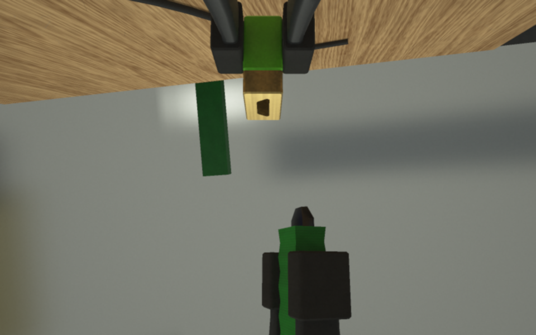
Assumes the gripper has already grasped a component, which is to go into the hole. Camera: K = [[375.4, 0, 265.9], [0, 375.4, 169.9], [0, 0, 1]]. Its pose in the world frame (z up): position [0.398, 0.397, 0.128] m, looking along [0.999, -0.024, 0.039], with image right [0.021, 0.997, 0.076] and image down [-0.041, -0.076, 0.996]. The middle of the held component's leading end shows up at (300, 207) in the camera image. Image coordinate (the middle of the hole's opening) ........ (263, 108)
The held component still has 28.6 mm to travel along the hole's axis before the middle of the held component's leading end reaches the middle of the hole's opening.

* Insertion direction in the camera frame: [0.00, -0.97, 0.23]
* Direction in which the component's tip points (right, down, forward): [0.00, -0.97, 0.23]
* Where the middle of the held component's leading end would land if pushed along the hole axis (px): (298, 112)
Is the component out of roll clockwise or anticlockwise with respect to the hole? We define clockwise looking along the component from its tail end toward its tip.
Clockwise
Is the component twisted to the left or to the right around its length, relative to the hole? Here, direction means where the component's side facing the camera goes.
Right
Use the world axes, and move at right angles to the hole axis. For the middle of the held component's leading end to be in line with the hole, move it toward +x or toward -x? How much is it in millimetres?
-x, 3.6 mm
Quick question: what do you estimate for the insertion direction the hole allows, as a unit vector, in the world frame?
[0.27, 0.07, -0.96]
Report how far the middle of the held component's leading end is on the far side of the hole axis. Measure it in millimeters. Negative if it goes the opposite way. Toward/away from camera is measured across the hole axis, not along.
+4.0
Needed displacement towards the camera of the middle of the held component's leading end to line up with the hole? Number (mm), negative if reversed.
+4.0
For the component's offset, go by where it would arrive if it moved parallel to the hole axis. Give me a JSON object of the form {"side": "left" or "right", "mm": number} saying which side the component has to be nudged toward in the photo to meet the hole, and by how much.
{"side": "left", "mm": 10.4}
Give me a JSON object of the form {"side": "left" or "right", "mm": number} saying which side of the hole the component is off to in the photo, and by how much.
{"side": "right", "mm": 10.4}
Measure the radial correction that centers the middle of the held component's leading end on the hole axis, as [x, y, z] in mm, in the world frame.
[-3.6, -10.4, -1.8]
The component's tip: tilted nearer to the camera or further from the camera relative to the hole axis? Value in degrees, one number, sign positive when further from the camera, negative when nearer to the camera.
0
